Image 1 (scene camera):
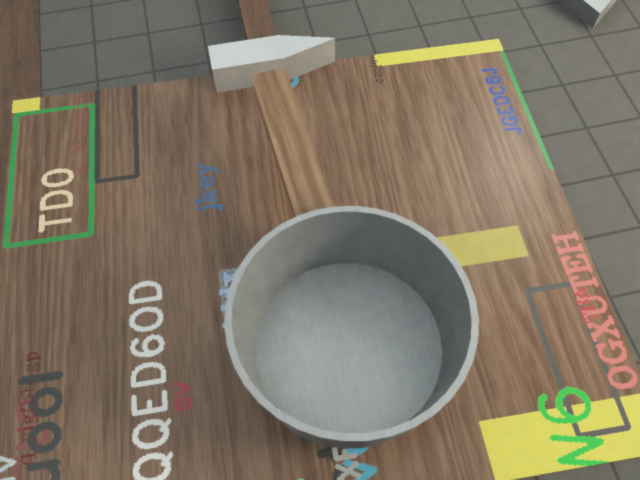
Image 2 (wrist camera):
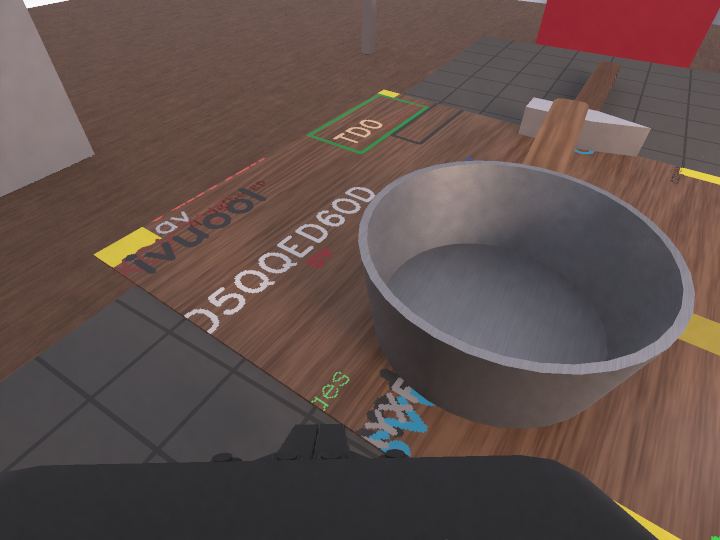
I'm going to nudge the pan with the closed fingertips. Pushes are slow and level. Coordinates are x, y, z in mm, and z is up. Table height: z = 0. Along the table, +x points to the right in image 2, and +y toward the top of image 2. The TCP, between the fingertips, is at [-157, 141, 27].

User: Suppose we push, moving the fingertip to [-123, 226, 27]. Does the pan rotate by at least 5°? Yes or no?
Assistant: Yes

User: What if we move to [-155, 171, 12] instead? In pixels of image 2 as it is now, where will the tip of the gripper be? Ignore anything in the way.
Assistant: [331, 388]

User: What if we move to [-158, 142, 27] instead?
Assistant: [317, 446]

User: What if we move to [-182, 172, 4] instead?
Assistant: [265, 397]
